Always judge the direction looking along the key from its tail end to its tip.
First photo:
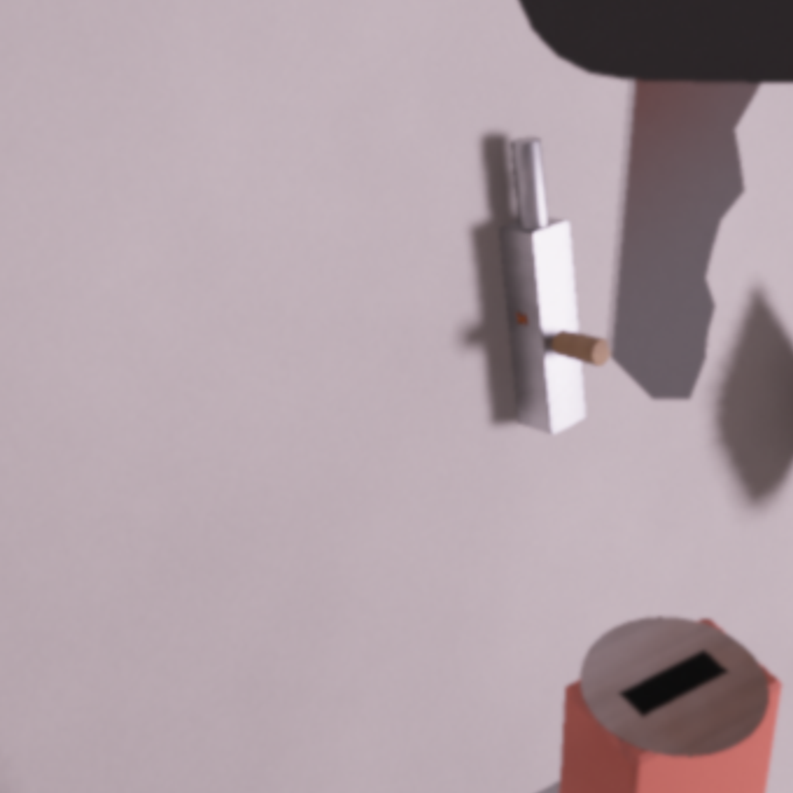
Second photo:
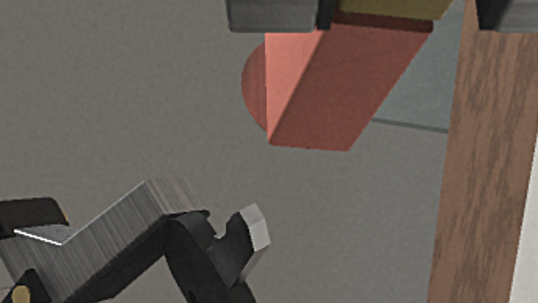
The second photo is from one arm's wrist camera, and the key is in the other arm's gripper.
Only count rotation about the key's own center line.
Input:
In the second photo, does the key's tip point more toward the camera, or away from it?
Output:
toward

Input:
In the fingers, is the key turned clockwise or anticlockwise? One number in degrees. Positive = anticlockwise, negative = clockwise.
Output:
0

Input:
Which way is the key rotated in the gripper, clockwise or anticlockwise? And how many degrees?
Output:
0°
